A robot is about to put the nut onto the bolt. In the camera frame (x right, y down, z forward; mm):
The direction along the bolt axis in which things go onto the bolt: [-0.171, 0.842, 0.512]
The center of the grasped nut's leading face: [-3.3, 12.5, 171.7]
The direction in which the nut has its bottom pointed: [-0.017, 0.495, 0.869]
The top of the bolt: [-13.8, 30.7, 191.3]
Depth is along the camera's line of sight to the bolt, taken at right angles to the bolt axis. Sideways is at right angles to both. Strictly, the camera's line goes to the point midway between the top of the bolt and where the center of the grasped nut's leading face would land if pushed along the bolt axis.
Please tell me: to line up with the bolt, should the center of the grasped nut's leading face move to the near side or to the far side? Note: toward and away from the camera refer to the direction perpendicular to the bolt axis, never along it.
Far side

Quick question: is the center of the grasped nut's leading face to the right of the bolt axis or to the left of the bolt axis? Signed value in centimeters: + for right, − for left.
0.65

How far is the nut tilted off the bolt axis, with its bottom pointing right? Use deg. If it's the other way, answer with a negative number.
6

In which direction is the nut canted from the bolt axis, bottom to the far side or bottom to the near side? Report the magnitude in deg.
30 degrees to the far side
